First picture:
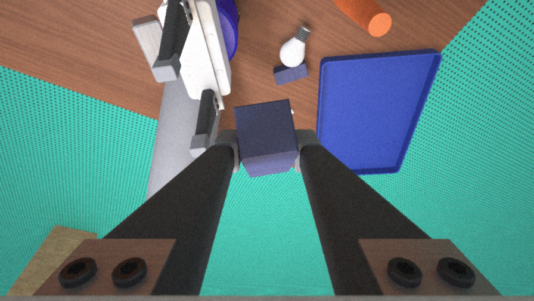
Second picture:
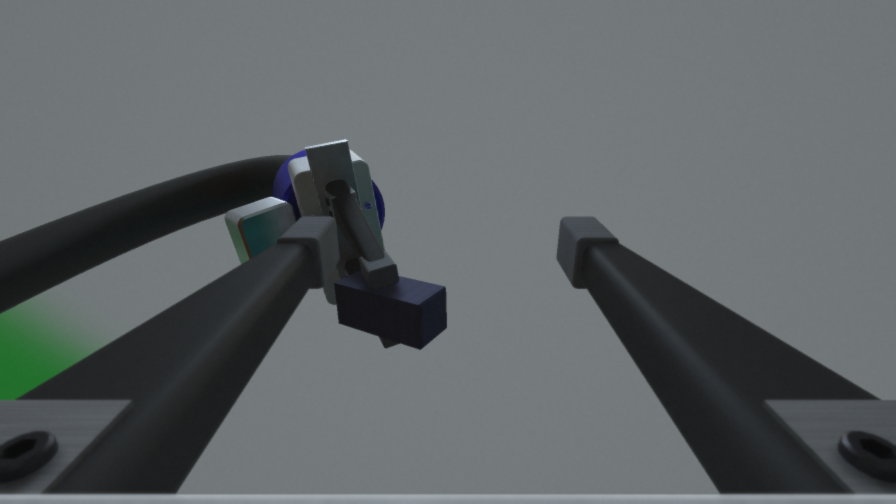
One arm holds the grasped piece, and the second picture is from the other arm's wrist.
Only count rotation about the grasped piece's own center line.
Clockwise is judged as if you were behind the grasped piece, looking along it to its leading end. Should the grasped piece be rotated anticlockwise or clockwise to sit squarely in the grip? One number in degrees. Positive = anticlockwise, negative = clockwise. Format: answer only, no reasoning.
-9
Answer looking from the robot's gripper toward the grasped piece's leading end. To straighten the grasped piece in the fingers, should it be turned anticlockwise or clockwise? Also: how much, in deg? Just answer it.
9° clockwise
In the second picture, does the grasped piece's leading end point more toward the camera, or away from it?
Toward
